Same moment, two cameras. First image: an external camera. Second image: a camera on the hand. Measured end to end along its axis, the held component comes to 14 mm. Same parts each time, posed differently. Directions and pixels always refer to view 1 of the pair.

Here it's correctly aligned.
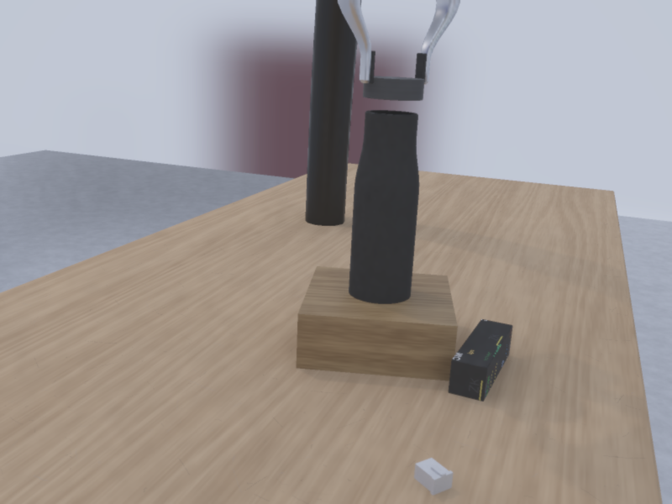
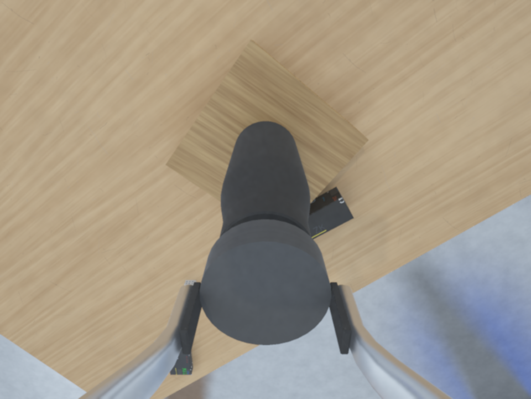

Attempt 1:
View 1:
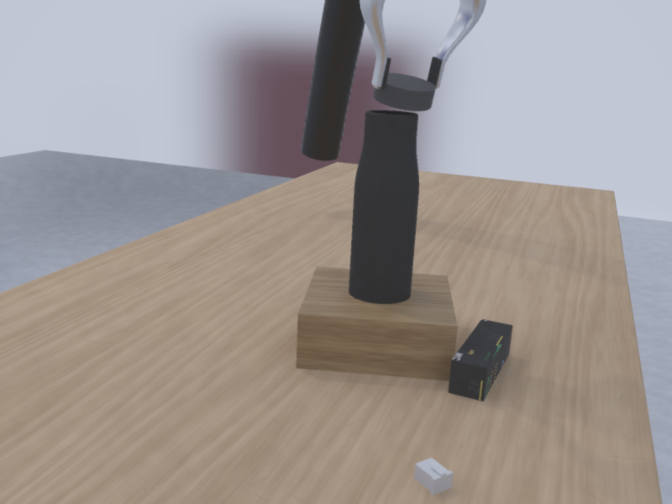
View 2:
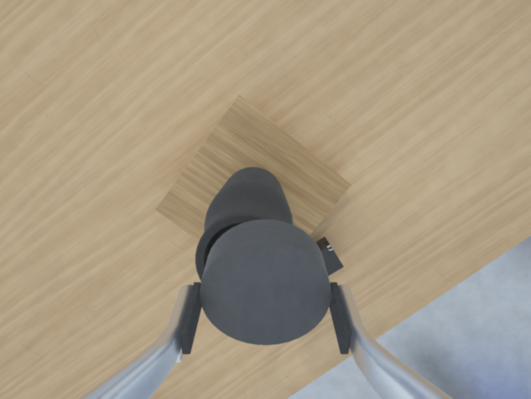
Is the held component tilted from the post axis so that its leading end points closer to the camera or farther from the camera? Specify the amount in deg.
12° farther
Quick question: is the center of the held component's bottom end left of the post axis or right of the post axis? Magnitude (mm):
6.5 mm right
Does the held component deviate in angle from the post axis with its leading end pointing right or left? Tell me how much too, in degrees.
8° left
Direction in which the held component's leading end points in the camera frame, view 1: [-0.16, 0.86, 0.48]

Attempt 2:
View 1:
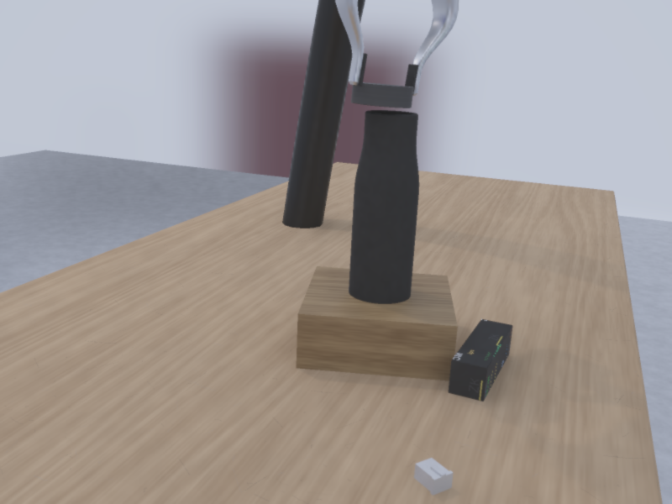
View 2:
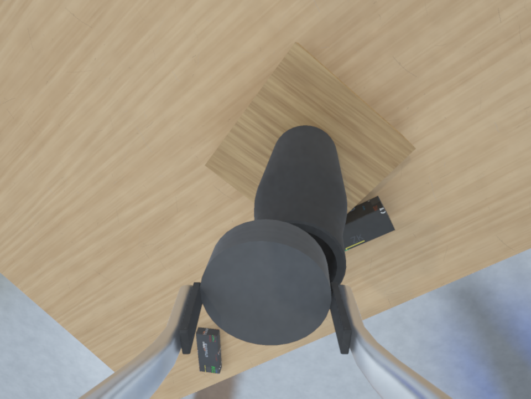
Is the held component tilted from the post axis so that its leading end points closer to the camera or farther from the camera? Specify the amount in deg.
2° closer
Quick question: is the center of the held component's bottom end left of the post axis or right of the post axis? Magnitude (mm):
7.6 mm left
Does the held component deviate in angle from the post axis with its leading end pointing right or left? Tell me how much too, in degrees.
2° left
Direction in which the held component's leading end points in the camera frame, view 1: [-0.08, 0.96, 0.26]

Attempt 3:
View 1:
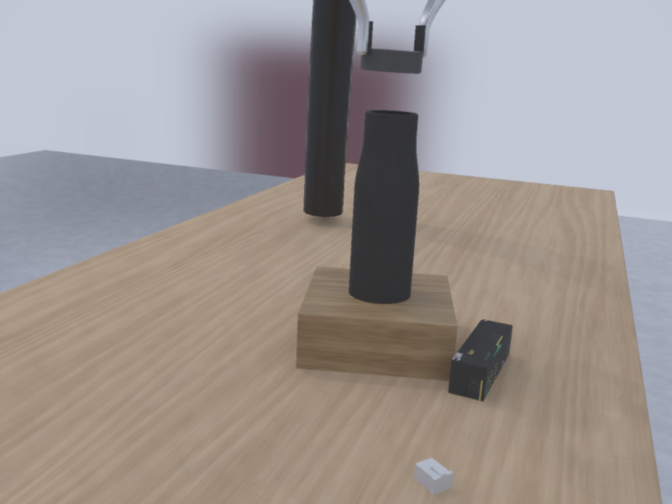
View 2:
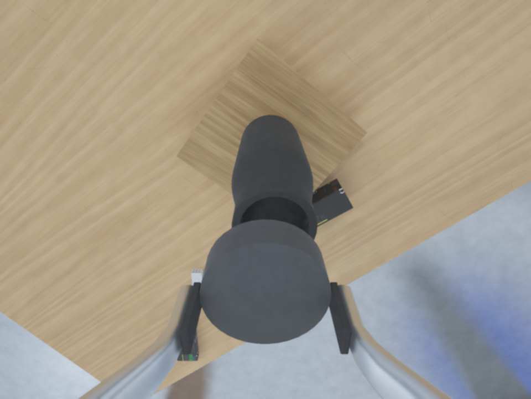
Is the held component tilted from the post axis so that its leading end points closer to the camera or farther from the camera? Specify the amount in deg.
1° farther
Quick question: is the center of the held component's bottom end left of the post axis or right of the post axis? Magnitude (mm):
2.7 mm left
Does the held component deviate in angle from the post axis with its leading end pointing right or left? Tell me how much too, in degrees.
1° left
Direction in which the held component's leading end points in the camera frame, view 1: [-0.07, 0.95, 0.30]
